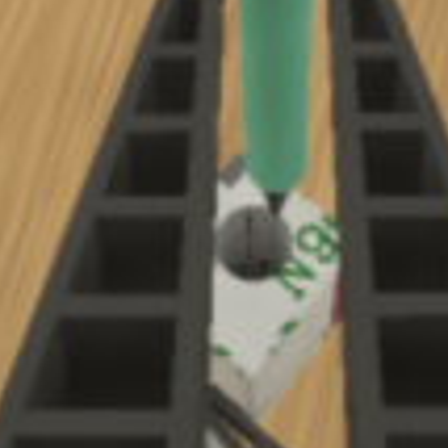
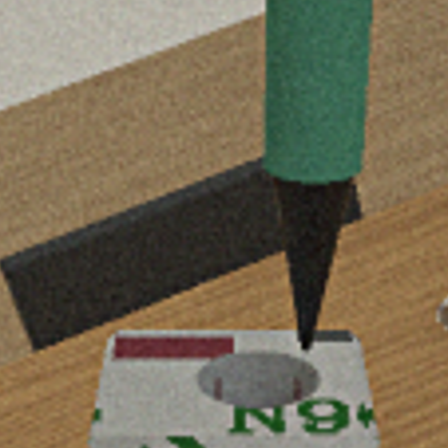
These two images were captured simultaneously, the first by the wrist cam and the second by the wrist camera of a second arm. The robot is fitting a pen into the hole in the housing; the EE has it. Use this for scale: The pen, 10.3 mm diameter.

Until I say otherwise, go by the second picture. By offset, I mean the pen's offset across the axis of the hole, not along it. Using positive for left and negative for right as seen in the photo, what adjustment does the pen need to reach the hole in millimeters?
+5.4 mm
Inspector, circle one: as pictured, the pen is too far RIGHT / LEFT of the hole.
Right
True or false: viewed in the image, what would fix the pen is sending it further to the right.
False
